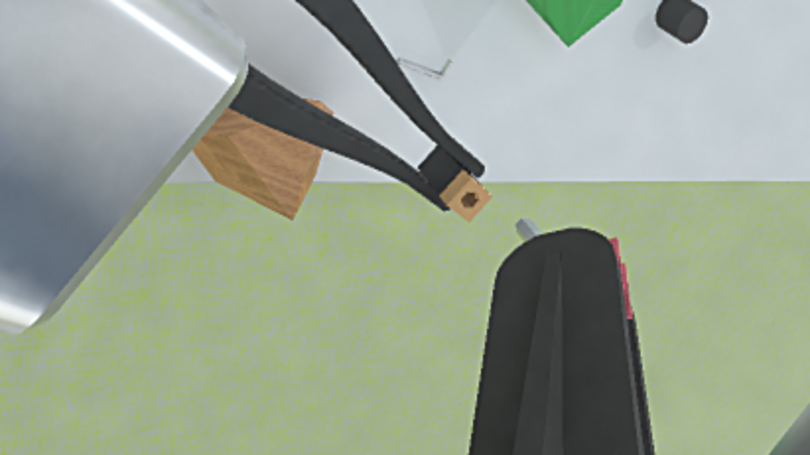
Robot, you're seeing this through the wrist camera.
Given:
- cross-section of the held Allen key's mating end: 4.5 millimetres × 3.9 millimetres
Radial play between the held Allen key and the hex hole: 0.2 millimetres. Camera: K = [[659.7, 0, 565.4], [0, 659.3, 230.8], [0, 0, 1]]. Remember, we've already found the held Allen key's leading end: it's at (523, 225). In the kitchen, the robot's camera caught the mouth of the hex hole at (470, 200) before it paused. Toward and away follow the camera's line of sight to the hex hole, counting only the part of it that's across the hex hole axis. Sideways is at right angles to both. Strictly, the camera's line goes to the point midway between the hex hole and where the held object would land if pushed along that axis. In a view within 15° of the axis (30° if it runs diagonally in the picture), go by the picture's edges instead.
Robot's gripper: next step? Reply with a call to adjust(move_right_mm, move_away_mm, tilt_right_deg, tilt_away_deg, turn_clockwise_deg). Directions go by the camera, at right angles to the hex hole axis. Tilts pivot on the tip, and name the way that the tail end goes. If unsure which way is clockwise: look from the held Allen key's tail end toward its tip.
adjust(-5.6, 3.4, 2, 0, 0)
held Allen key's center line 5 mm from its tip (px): (531, 235)
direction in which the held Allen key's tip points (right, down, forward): [-0.42, -0.45, 0.79]
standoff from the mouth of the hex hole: 30.0 mm
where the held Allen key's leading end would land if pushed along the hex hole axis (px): (478, 178)
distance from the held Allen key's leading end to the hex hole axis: 6.5 mm
